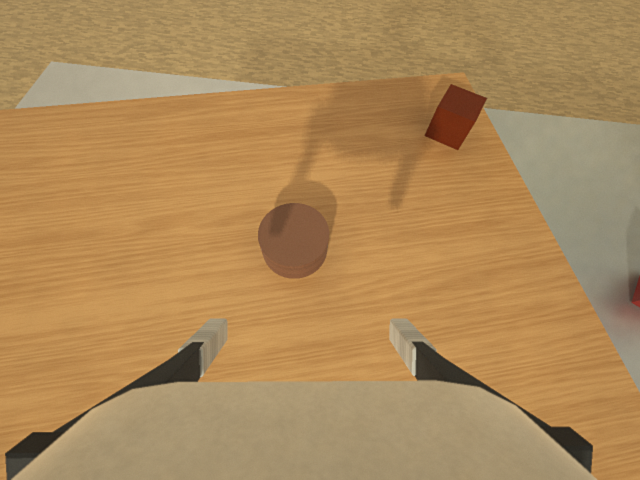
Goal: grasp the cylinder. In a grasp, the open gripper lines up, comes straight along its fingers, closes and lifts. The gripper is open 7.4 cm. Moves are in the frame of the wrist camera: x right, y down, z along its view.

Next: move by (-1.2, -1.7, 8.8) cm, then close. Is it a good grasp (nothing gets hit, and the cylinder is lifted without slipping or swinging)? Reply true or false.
false

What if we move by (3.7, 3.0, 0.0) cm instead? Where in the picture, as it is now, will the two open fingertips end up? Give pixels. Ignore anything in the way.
(308, 396) and (468, 395)

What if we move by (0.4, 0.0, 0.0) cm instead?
(236, 329) and (397, 329)

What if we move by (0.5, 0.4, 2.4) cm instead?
(250, 324) and (388, 324)

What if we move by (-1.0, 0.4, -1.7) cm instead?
(190, 351) and (374, 351)
